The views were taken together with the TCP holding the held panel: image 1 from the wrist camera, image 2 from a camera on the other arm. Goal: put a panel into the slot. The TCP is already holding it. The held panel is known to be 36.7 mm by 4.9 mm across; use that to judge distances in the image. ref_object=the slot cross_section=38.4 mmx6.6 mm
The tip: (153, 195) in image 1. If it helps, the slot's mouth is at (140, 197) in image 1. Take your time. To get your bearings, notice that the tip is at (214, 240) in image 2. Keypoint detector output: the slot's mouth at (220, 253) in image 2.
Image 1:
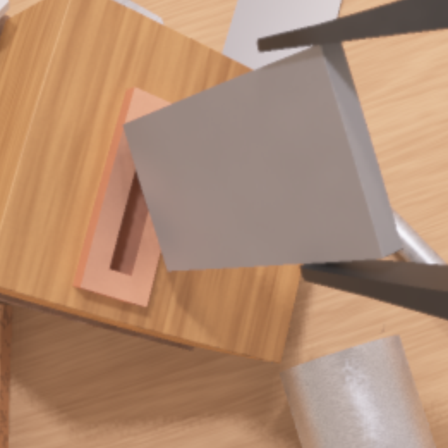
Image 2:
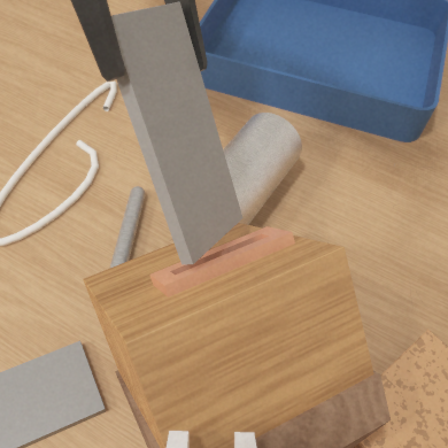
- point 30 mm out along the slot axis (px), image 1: (208, 193)
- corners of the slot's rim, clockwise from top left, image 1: (149, 119), (170, 128), (131, 276), (109, 269)
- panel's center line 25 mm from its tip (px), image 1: (203, 183)
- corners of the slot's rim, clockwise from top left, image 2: (169, 271), (261, 233), (269, 235), (175, 274)
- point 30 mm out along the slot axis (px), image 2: (195, 174)
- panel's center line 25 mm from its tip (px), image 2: (193, 175)
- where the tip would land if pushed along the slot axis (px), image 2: (218, 253)
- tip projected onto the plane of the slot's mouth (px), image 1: (142, 195)

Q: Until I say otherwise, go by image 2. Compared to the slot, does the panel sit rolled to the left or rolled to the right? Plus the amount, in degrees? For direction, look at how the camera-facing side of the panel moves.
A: 34° right

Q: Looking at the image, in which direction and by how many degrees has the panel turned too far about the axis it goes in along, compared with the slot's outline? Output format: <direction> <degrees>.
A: counterclockwise 34

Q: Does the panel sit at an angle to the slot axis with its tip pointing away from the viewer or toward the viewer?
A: away

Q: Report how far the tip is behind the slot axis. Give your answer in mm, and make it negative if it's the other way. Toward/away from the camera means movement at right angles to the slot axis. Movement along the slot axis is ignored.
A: 0.3
